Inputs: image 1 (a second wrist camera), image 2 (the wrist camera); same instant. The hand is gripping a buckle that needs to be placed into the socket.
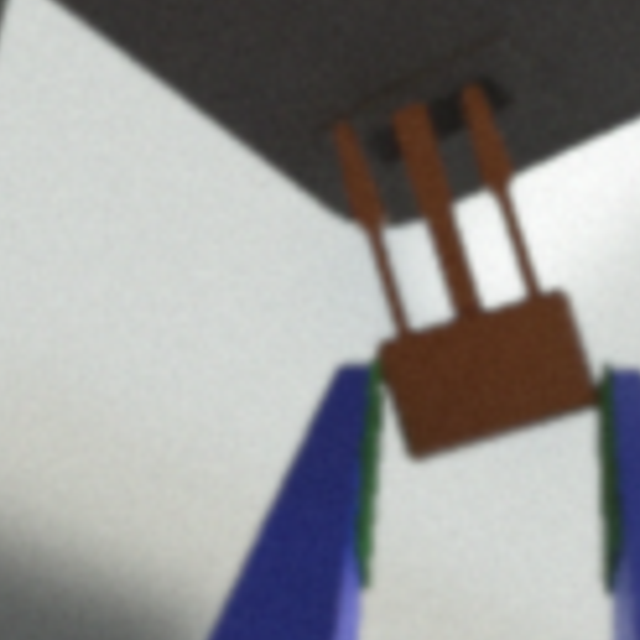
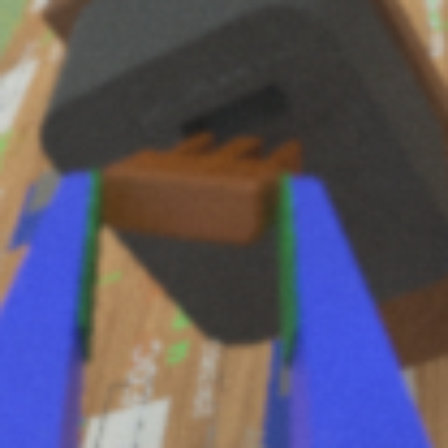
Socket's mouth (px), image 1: x=435, y=122
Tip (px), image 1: x=407, y=112
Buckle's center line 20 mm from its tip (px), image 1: x=453, y=261
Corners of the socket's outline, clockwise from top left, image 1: x=355, y=141, x=488, y=72, x=517, y=103, x=386, y=168
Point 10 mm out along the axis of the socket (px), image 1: x=439, y=179
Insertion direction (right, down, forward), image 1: [-0.05, -0.87, 0.49]
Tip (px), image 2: x=251, y=155
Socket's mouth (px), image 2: x=234, y=117
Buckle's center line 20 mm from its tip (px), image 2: x=220, y=176
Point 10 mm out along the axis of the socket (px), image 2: x=231, y=152
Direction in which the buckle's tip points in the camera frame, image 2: [0.34, -0.23, 0.91]
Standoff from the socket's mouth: 0.34 cm
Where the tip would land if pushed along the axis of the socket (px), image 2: x=252, y=143
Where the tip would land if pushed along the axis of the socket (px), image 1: x=407, y=93
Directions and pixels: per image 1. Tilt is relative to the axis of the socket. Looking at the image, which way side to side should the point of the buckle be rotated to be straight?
Right
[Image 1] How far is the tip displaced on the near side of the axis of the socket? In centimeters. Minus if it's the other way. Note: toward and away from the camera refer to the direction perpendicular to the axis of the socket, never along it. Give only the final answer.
0.56
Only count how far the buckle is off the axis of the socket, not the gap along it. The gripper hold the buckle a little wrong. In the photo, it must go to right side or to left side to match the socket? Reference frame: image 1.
Right side
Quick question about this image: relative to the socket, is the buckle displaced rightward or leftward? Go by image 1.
It's displaced leftward.
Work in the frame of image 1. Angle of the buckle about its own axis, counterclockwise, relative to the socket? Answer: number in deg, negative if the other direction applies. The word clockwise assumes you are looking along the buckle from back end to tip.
-28
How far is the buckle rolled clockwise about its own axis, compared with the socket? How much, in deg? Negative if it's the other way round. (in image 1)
28
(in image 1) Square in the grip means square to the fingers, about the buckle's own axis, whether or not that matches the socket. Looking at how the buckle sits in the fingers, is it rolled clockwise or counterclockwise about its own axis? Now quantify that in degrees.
1° clockwise
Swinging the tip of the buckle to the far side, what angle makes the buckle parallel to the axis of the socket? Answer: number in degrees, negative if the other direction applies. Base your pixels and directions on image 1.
27
